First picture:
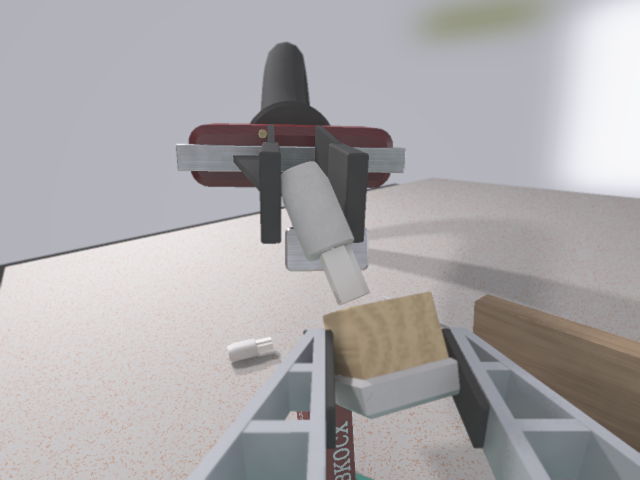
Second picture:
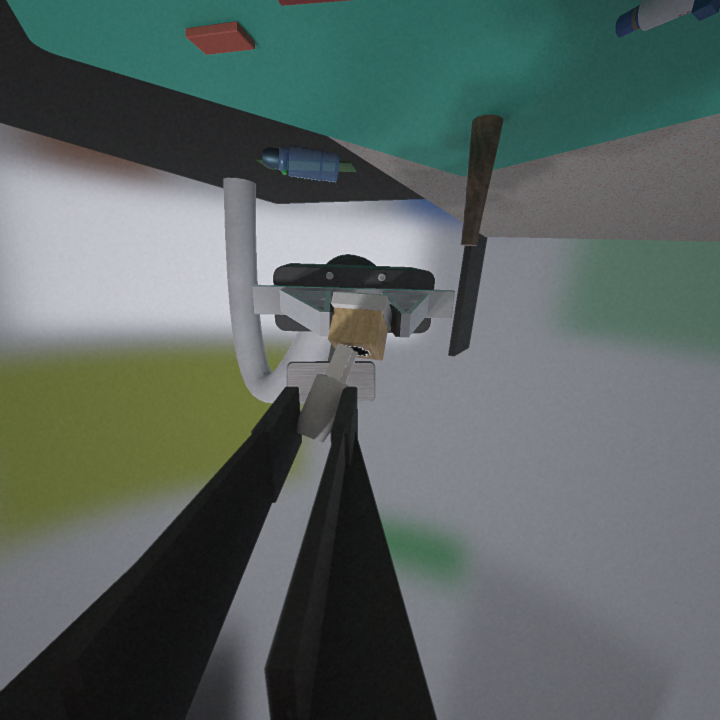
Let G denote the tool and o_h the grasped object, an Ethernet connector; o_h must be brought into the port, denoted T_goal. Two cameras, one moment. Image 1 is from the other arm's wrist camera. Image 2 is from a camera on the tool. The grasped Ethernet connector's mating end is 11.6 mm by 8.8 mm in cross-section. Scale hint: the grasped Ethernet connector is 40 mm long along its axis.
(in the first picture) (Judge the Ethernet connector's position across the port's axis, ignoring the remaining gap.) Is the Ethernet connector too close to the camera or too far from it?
Too far
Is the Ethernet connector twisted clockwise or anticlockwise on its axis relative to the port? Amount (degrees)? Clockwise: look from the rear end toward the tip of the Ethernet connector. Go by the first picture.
13° clockwise
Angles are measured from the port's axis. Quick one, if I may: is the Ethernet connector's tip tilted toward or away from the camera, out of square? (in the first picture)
Away
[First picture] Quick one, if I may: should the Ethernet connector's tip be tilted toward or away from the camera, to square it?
Toward
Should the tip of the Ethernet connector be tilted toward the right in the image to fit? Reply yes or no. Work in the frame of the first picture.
no
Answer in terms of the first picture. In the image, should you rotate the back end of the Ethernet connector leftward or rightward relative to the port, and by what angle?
Rightward, 10°
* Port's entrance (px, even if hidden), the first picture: (372, 304)
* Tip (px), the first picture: (351, 300)
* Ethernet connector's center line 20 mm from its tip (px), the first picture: (324, 235)
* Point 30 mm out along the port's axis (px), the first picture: (348, 196)
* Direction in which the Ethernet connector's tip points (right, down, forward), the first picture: [0.38, 0.91, -0.15]
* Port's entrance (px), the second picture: (356, 351)
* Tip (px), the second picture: (346, 349)
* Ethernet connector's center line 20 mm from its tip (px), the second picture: (328, 391)
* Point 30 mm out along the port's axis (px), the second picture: (344, 415)
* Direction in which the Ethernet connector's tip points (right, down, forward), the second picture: [0.36, -0.91, 0.22]
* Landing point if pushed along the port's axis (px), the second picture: (347, 344)
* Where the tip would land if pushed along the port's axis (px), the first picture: (352, 309)
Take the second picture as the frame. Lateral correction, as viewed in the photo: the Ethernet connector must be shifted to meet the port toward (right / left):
Right
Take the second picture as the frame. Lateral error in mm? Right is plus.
-4.8 mm
